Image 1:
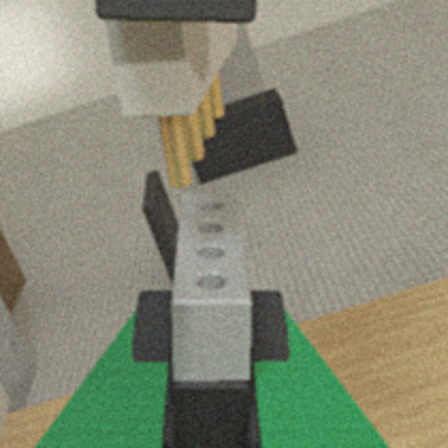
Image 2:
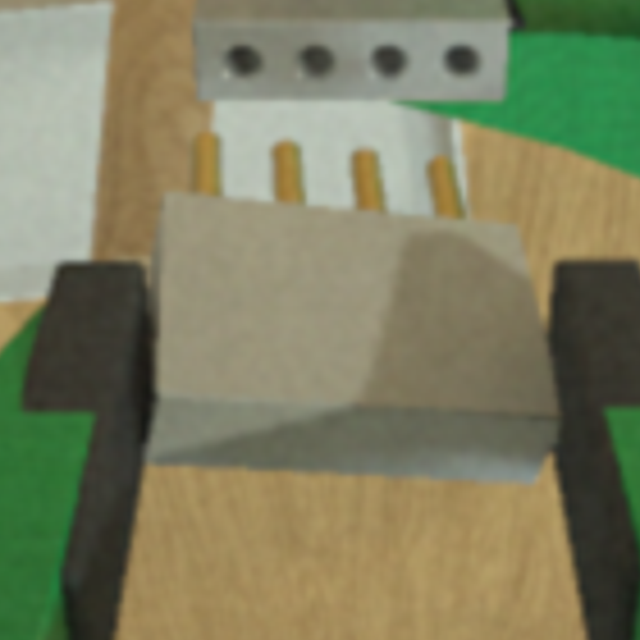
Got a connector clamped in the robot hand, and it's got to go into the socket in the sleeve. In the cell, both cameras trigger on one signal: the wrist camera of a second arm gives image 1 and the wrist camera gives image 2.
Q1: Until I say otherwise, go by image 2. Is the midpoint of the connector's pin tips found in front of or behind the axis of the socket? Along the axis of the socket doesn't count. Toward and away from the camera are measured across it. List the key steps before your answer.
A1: Image 2: leading end at (325,155), socket at (350,63)
Image 1: leading end at (199,144), socket at (210,237)
Let g be the gap along the axis, d the offset away from image 2's camera, and s the offset to the right in image 2
s ≈ -2.6 mm
In image 2 it looks 9.2 mm out along the axis: 0.53 g + 0.85 d + 0.01 s = 9.2
In image 1 it looks 14.0 mm out along the axis: 0.88 g - 0.47 s = 14.0
Solving: g = 14.5 mm, d = 1.8 mm
So: Behind
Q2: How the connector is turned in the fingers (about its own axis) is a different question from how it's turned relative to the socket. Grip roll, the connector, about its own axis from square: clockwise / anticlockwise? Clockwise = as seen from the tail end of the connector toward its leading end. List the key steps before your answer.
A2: Across its leading end, its midline runs from (192,141) to (452,168)
Square in the fingers, that would run from (190,163) to (457,146)
So it's rolled about 13° clockwise
So: Clockwise
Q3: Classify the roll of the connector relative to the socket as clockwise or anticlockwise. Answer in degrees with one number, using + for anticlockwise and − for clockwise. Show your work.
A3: Across its leading end, its midline runs from (192,141) to (452,168)
Matched to the socket, that would run from (190,163) to (457,147)
So it's rolled about 12° clockwise
So: -12
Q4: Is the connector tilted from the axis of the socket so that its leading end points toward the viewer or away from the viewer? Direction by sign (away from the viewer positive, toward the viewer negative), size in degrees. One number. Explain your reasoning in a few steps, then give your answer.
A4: Leading end at (325,155)
30 mm back along its center line: (353,409)
If it were straight, that would be at (321,380)
The difference has a component of 33.2 px away from the viewer
At about 9.07 px/mm, that's 33.2 / 9.07 = 3.7 mm
Its tail end leans asin(3.7 / 30) = 7° that way, so its leading end points toward the viewer
So: -7
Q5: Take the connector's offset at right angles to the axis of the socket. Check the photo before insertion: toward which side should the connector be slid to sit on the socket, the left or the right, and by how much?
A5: The right, 2.6 mm
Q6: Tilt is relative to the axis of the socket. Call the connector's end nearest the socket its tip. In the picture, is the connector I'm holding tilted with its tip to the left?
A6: Yes
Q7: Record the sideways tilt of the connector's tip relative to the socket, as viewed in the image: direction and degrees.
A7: Left, 5°
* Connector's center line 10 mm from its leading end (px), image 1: (191,82)
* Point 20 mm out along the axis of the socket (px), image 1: (211,114)
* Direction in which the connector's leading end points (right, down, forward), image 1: [0.12, 0.91, 0.39]
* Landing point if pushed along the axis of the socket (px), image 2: (326,76)
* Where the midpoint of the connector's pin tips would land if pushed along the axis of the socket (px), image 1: (200,229)
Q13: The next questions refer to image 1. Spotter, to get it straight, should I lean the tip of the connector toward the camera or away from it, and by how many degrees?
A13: Toward the camera, 5°
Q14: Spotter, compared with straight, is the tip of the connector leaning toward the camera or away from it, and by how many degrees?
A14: Away from the camera, 5°
